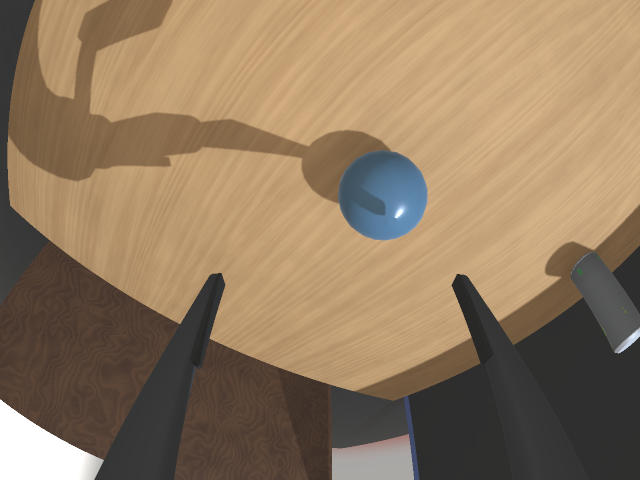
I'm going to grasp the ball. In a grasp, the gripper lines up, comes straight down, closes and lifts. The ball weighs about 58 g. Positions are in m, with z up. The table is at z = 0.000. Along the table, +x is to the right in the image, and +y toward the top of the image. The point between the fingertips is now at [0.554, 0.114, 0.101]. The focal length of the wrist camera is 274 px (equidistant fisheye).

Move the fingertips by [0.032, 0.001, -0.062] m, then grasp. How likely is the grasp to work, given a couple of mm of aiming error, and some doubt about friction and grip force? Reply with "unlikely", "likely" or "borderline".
borderline

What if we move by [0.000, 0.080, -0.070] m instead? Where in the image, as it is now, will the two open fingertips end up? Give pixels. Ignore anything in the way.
[240, 64] and [434, 71]
